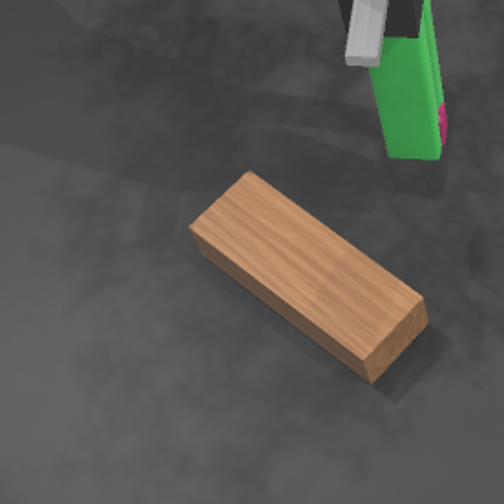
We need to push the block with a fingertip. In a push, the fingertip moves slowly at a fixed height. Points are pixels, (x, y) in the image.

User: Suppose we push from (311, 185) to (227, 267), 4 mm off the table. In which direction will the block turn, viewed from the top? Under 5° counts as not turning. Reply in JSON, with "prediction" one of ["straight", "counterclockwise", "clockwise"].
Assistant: {"prediction": "counterclockwise"}
